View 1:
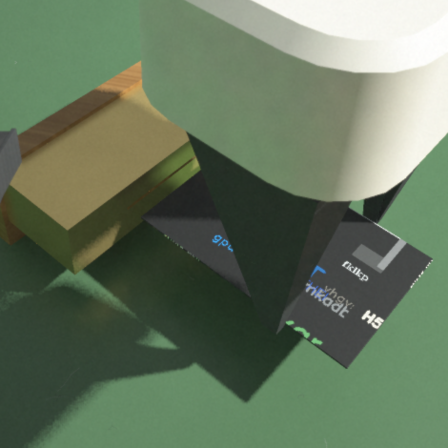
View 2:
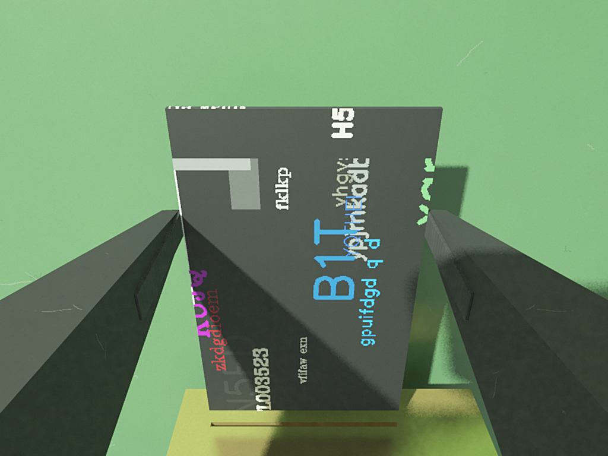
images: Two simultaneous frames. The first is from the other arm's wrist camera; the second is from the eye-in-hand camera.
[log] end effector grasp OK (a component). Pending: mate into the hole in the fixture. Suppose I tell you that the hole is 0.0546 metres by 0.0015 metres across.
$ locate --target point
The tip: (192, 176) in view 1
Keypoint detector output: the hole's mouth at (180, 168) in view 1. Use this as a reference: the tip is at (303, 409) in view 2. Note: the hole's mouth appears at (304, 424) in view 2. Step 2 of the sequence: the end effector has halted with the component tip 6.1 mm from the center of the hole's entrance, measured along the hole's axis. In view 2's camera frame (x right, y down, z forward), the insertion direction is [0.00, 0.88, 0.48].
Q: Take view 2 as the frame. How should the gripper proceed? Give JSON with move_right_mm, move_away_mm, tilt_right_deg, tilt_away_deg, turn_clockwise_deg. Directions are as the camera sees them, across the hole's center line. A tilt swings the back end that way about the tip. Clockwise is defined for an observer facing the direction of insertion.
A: {"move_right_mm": 0.0, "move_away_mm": 0.0, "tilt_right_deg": 0, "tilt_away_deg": 0, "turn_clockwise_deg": 0}
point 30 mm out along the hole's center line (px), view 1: (242, 209)
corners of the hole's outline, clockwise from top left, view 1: (129, 206), (226, 131), (225, 134), (129, 208)
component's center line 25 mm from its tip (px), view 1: (244, 211)
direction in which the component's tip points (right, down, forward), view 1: [-0.77, -0.49, 0.41]
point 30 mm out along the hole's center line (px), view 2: (304, 347)
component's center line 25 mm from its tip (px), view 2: (303, 343)
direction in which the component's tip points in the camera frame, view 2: [0.00, 0.88, 0.48]
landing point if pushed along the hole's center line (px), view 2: (303, 424)
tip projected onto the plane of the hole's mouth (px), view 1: (180, 168)
